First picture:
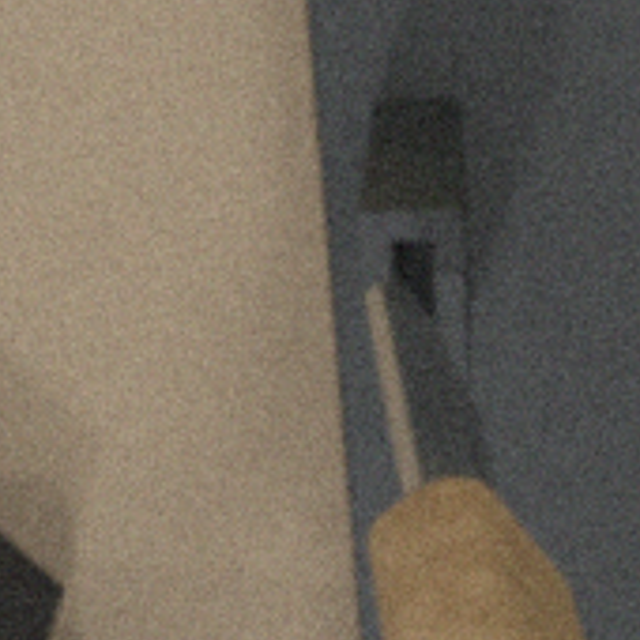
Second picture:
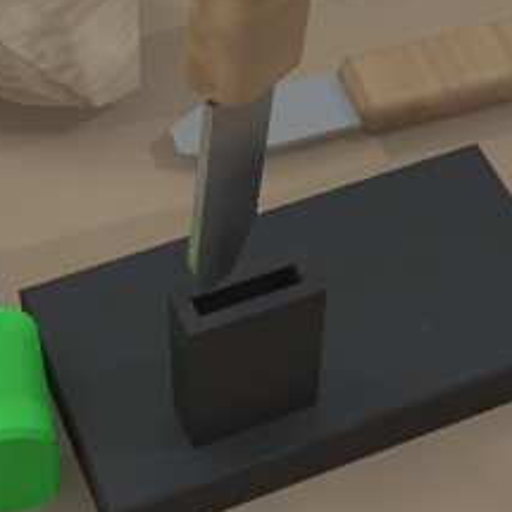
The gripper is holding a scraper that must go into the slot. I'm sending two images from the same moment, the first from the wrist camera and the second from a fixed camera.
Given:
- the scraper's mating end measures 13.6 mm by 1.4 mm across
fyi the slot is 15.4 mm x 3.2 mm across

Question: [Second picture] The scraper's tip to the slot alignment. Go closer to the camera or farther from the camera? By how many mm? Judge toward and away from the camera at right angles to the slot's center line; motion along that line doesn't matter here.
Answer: 1.8 mm farther
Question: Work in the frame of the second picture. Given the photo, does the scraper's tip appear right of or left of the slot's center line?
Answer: Left
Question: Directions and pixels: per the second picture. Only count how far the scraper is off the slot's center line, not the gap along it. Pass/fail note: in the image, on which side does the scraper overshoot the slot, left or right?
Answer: Left
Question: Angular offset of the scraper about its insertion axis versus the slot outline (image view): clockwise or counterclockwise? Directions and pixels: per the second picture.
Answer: counterclockwise
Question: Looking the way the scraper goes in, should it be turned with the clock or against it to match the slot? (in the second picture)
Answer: With it
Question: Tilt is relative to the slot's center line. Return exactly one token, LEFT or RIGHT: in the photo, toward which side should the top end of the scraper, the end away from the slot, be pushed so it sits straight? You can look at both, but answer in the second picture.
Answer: LEFT
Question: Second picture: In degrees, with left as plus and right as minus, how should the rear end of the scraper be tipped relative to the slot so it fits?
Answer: +5°
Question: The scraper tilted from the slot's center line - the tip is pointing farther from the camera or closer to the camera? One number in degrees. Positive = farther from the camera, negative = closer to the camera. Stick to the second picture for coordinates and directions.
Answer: -10
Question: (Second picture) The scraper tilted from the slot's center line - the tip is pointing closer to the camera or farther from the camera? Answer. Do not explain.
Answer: Closer
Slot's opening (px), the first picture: [416, 331]
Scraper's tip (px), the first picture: [411, 301]
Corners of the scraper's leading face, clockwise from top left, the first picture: [386, 276], [393, 272], [435, 324], [428, 329]
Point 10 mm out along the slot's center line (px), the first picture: [414, 380]
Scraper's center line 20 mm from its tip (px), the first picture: [442, 440]
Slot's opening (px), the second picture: [247, 289]
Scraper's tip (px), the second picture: [217, 281]
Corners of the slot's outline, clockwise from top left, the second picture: [190, 297], [293, 263], [302, 280], [199, 315]
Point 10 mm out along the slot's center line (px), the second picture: [247, 245]
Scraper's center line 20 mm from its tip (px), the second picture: [231, 167]
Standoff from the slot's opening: 4.5 mm
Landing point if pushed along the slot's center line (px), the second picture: [217, 300]
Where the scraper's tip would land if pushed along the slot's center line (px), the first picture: [412, 280]
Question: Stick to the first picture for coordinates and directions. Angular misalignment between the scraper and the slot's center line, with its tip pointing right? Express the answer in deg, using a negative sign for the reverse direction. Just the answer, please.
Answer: -8
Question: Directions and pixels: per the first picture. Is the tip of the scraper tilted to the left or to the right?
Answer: The tip is tilted to the left.
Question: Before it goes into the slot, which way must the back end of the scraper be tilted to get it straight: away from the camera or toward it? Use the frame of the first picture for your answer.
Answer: The back end must be tilted 8° toward the camera.
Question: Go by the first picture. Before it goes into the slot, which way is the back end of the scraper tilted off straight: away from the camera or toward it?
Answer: The back end is tilted 8° away from the camera.
